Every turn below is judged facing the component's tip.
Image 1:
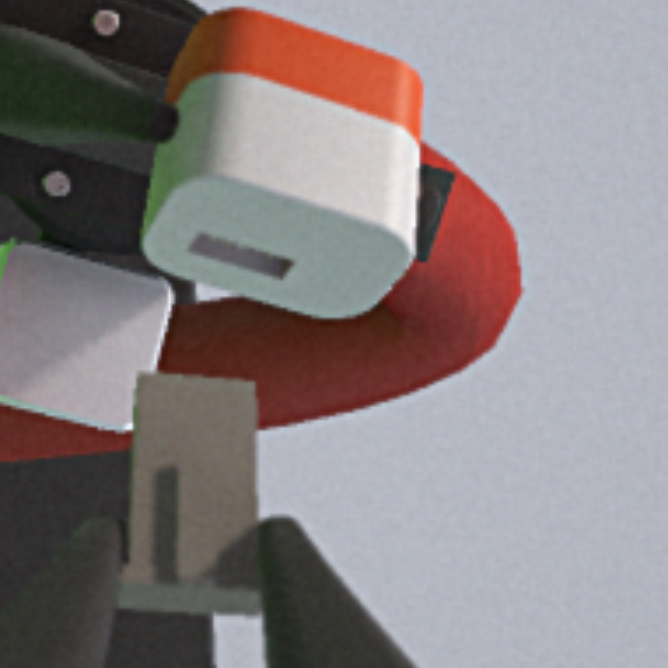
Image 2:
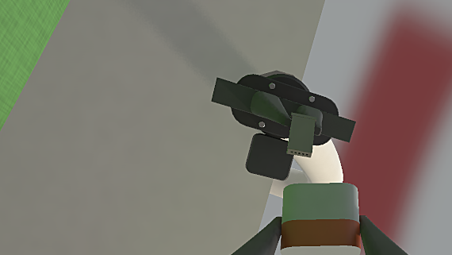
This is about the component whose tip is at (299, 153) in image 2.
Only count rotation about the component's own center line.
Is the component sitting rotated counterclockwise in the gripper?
Yes
